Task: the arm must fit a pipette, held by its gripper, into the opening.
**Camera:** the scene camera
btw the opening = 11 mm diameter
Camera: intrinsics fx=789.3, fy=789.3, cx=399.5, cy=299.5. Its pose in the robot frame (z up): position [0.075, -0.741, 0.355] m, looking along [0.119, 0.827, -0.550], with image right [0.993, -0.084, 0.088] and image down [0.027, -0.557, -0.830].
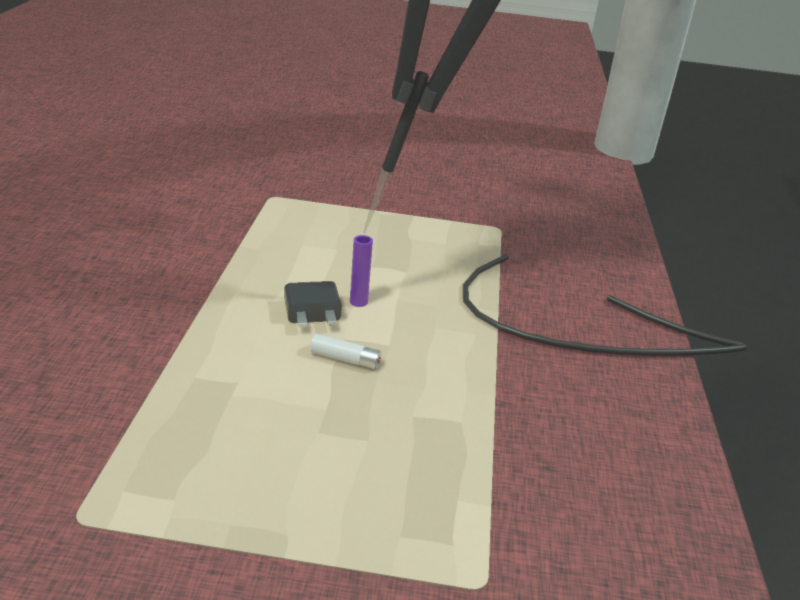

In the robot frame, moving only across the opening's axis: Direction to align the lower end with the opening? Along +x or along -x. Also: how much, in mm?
0 mm

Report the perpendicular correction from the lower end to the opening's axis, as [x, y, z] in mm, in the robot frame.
[-0.1, -0.9, 0.0]

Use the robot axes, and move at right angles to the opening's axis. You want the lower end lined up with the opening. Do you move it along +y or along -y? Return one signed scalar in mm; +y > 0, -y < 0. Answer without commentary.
-1

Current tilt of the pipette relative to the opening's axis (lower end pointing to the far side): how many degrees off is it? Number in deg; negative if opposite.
-3.3

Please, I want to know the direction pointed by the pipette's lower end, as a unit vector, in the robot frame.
[-0.26, -0.03, -0.96]

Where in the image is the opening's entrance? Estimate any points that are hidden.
(363,239)

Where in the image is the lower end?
(363,233)

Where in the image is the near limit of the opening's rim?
(363,243)

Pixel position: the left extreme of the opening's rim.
(356,239)

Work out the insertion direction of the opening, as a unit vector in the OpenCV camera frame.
[-0.09, 0.83, 0.55]

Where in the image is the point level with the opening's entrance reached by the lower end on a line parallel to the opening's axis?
(363,239)

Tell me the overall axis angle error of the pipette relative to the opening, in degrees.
15.2
